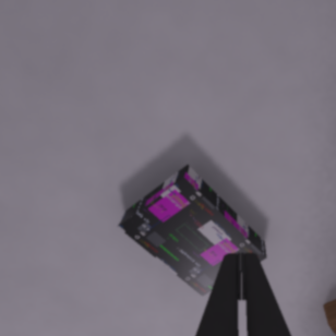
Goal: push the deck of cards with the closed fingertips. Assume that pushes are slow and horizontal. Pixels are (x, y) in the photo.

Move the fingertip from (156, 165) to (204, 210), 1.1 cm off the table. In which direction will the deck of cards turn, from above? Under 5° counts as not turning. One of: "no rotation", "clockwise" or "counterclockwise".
clockwise
